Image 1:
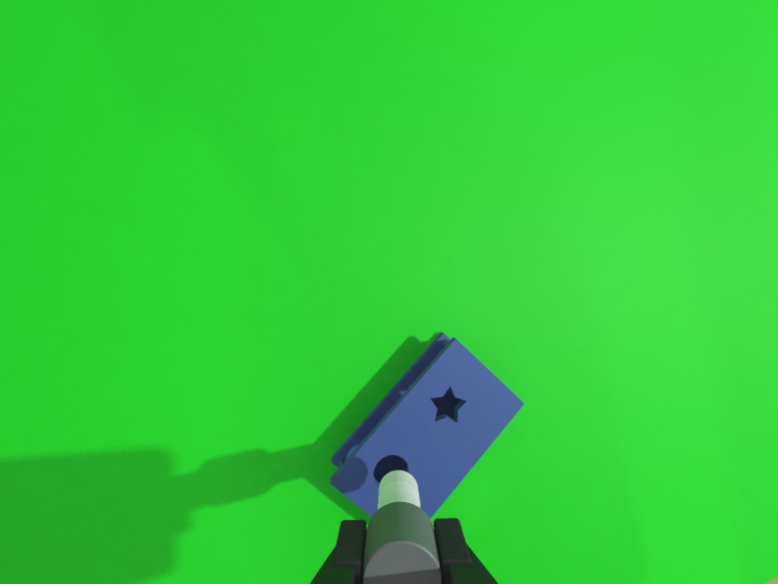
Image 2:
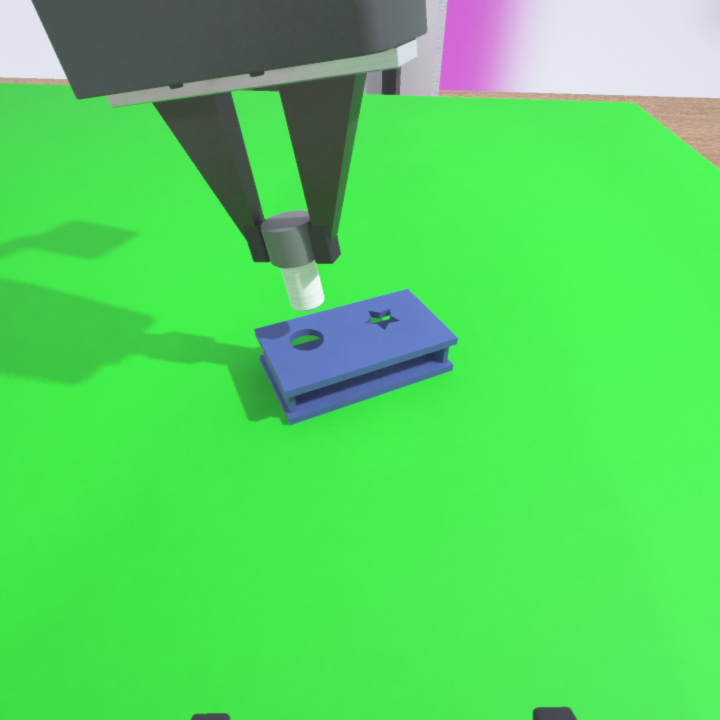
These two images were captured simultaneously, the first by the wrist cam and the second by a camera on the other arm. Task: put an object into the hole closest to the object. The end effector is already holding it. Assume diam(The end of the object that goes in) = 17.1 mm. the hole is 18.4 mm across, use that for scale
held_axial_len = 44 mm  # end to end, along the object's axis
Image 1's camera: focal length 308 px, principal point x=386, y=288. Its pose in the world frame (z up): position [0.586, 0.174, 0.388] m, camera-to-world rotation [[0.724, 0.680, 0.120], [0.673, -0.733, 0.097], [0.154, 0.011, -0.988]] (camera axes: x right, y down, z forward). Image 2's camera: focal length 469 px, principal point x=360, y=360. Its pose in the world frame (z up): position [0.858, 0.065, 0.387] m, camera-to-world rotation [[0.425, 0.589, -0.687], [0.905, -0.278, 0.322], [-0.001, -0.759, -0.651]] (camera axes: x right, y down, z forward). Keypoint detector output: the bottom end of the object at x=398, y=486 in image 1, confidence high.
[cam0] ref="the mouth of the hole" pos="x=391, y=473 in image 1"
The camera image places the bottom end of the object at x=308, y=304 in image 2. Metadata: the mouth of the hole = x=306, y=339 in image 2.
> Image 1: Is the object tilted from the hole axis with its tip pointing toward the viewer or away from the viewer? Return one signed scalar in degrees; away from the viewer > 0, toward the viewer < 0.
3
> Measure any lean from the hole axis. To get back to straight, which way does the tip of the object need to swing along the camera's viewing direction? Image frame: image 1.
Toward the camera
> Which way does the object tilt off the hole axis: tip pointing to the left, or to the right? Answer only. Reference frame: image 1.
Right
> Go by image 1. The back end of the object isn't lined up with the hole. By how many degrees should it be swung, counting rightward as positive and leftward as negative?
+9°
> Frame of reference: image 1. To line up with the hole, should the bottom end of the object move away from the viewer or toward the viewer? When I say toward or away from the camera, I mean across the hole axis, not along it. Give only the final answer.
Away
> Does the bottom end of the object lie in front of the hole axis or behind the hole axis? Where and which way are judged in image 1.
In front
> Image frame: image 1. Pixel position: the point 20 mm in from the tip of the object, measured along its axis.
x=399, y=520
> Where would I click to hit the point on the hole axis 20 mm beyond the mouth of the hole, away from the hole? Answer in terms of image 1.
x=399, y=500
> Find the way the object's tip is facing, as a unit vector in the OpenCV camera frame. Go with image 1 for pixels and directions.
[0.01, -0.01, 1.00]
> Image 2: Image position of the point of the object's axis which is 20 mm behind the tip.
x=299, y=268
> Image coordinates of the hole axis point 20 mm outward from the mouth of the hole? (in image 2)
x=303, y=307
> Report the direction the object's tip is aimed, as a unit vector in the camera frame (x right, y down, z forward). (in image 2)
[0.15, 0.79, 0.59]
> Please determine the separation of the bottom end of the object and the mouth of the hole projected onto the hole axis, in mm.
18.6
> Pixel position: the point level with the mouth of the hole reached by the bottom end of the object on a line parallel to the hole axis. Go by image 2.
x=311, y=333
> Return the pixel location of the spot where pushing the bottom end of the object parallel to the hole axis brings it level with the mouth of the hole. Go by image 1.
x=391, y=462
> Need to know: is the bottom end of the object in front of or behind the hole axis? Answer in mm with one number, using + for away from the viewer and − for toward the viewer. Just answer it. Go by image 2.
4.5
